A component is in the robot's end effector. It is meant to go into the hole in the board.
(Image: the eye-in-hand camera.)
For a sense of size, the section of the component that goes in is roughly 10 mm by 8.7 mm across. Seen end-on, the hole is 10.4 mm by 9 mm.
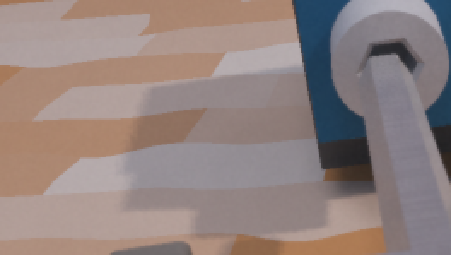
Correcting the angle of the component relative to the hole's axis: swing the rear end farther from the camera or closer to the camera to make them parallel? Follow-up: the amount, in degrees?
farther, 6.8°

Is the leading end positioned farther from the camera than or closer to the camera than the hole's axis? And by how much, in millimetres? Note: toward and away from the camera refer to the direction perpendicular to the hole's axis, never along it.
farther, 0.2 mm

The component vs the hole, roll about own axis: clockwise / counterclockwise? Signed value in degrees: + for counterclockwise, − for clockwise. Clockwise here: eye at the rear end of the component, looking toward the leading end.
-1.1

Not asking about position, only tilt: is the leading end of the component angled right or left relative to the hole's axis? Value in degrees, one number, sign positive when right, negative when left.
-1.6

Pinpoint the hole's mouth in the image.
(390,68)

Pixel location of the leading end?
(384,77)

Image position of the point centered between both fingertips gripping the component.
(327,246)

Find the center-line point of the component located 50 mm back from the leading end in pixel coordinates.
(411,182)

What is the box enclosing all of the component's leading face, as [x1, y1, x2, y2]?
[362, 56, 406, 98]

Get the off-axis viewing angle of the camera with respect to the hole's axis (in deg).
23.2°

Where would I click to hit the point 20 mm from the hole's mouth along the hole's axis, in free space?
(398,115)

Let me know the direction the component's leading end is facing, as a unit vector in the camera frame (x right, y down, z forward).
[-0.04, -0.49, 0.87]

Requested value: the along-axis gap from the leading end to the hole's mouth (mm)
3.1 mm

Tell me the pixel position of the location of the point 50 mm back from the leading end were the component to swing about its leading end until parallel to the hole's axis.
(408,221)

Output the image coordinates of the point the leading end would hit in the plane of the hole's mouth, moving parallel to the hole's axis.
(383,71)

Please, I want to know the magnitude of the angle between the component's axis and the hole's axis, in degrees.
7.0°
